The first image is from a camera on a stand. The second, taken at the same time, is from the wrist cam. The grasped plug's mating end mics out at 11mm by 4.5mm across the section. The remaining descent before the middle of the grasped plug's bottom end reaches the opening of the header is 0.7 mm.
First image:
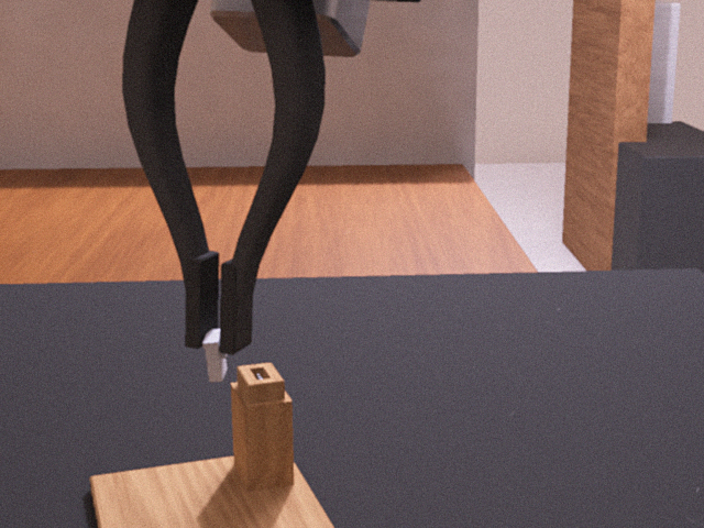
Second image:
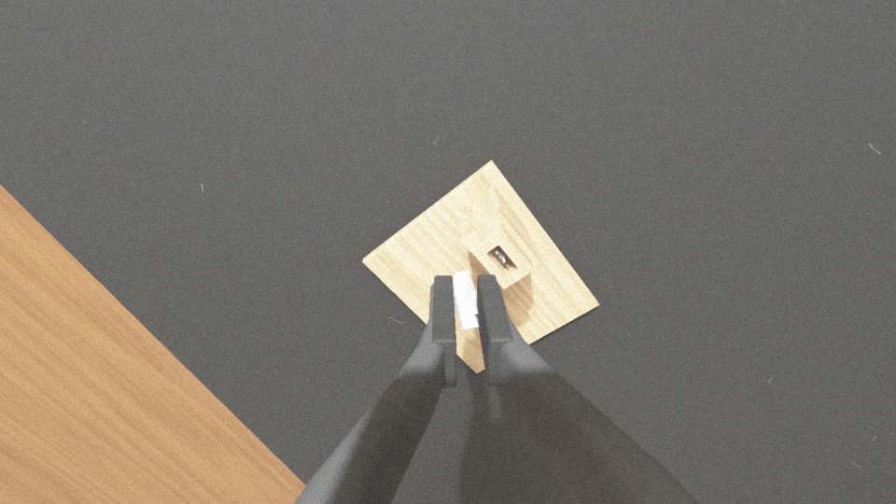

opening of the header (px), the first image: (260, 373)
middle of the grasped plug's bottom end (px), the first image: (218, 375)
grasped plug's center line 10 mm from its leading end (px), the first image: (214, 348)
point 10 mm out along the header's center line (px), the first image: (259, 345)
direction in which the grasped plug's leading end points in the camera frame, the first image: [0.09, 0.95, 0.30]
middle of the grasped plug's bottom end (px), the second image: (466, 284)
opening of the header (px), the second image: (502, 261)
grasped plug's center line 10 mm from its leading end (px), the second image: (465, 303)
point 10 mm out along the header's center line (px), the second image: (506, 277)
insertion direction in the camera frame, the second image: [0.03, -0.46, 0.89]
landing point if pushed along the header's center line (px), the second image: (466, 283)
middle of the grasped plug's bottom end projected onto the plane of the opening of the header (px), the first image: (218, 377)
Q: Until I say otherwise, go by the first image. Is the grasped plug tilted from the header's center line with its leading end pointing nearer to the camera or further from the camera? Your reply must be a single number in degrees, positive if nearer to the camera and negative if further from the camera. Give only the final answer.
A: -1
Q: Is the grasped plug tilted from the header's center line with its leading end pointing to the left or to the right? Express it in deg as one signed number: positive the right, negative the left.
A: +5
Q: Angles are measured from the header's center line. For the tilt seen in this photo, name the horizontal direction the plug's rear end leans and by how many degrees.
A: Left, 5°
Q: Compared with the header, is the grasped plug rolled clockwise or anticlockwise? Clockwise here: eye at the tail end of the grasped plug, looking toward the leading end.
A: clockwise
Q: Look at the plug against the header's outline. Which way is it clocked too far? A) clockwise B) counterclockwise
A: A
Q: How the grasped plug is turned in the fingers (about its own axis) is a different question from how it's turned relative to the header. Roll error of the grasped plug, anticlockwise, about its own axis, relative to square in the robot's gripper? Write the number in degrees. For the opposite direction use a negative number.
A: +19
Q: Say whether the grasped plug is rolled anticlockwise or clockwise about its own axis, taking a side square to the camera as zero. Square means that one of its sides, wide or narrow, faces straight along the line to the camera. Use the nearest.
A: clockwise
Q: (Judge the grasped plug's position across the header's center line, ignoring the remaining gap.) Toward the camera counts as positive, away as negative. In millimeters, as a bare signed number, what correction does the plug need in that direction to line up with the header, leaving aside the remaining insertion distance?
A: -2.2
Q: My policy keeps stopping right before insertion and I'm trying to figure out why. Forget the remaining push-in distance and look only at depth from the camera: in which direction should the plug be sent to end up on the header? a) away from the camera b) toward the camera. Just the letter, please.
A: a
